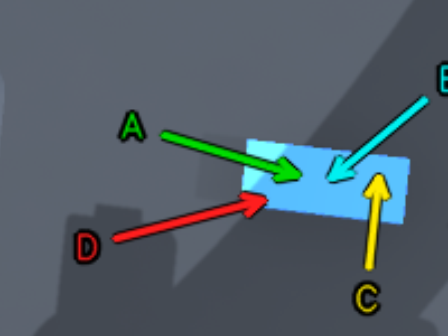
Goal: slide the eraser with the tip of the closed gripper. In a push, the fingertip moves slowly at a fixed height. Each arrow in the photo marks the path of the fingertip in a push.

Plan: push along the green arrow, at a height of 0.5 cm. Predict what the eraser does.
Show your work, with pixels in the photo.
The push goes from (164, 135) to (296, 174).
In the photo, it goes mostly right.
The center of mass is at (324, 182).
The push's line passes through the center of mass.
Pushing right, through the center of mass, slides it with almost no turn.
Answer: It slides along with almost no turn.
